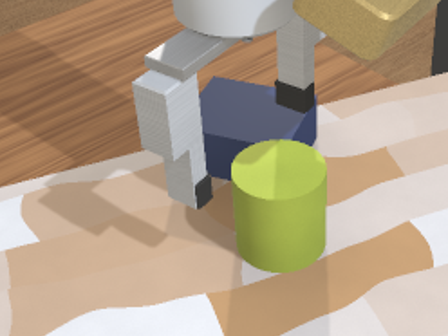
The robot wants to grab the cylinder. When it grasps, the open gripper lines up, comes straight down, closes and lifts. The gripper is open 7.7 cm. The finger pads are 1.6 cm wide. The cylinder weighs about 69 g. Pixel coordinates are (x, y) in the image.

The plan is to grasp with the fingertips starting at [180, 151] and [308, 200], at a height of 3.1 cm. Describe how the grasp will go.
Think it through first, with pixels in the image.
Way in: a finger hits the cylinder at [310, 177].
Answer: A finger hits the cylinder on the way in.
